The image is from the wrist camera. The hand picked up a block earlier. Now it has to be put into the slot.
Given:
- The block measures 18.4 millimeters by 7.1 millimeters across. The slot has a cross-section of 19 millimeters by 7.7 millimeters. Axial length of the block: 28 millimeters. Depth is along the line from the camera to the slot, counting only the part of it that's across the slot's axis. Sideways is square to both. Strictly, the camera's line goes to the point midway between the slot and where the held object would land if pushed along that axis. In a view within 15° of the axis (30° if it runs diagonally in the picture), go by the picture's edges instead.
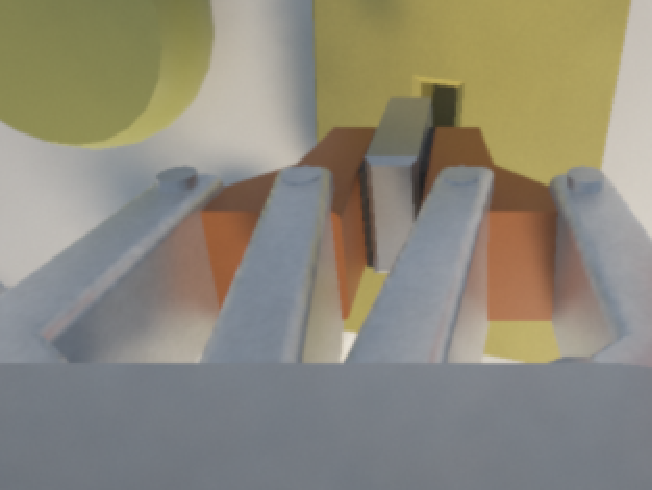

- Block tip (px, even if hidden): (413, 143)
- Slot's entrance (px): (435, 129)
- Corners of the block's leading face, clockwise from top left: (396, 99), (426, 99), (429, 185), (401, 185)
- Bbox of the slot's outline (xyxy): [415, 83, 456, 172]
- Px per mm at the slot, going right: 4.8
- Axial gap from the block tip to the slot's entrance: 17.1 mm
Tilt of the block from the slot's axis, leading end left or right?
Left
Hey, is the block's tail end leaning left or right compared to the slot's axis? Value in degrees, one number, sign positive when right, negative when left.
7.3
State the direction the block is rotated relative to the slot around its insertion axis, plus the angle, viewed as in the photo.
counterclockwise, 4.8°
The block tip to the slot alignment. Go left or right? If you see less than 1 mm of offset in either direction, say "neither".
Right
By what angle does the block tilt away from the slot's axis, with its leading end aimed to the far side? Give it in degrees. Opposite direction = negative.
4.9
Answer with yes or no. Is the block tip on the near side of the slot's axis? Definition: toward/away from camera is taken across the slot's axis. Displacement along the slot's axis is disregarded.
Yes
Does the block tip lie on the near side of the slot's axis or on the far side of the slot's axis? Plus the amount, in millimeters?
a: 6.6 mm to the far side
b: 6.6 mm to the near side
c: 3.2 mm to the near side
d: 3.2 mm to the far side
c
